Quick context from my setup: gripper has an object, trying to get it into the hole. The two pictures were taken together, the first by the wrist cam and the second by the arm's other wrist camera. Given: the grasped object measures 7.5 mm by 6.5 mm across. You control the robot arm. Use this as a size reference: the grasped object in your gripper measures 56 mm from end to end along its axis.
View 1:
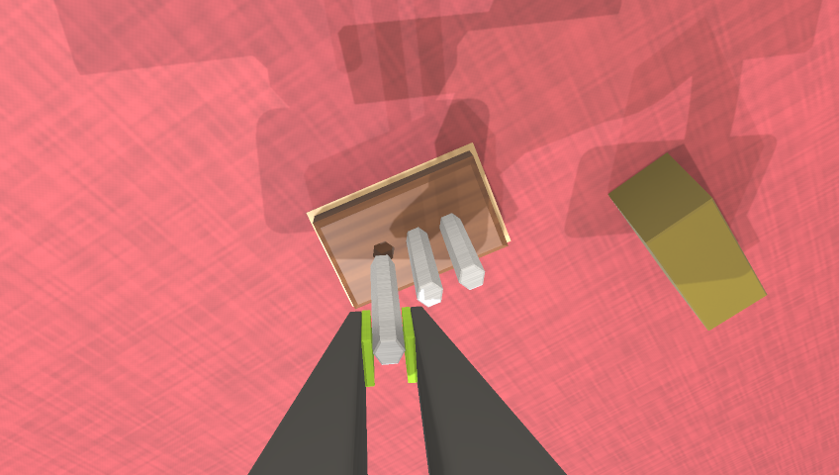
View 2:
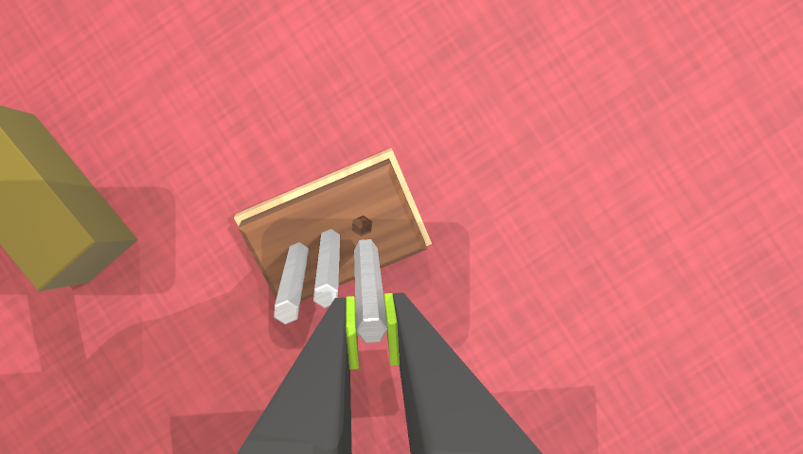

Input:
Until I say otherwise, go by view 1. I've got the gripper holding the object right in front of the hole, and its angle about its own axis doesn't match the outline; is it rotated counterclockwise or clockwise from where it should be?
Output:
It's rotated 19° clockwise from where it should be.
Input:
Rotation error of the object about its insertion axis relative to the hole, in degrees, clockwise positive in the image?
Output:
+19
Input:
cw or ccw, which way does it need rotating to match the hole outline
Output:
ccw
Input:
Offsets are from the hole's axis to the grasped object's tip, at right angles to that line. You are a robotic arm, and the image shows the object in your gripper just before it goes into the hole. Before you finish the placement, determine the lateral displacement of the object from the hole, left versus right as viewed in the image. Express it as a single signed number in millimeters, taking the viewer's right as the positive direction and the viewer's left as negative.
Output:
-0.7 mm
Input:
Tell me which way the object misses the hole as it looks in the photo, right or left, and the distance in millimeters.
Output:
Left, 0.7 millimeters
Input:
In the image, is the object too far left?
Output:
Yes
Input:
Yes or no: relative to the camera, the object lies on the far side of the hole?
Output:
No
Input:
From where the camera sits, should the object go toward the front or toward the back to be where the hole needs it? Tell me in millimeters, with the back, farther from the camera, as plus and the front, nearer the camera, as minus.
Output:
+2.1 mm
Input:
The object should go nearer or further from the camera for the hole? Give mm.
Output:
Further, 2.1 mm.
